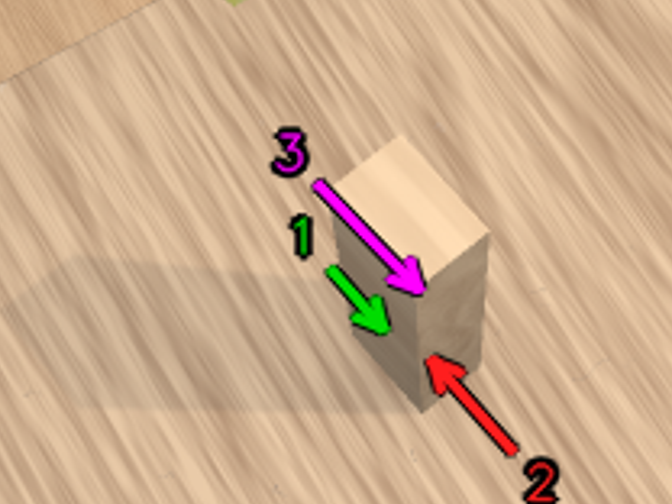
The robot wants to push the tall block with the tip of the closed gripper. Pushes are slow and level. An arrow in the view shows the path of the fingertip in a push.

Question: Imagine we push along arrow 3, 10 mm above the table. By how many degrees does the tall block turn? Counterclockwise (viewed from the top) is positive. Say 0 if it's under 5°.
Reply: -19
